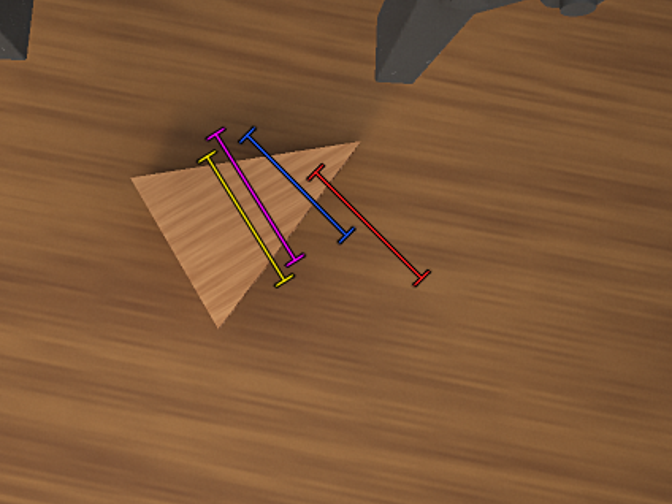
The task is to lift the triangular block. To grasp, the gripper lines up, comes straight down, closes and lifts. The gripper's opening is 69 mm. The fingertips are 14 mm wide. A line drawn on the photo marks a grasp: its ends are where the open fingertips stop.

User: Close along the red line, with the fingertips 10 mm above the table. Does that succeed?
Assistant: No
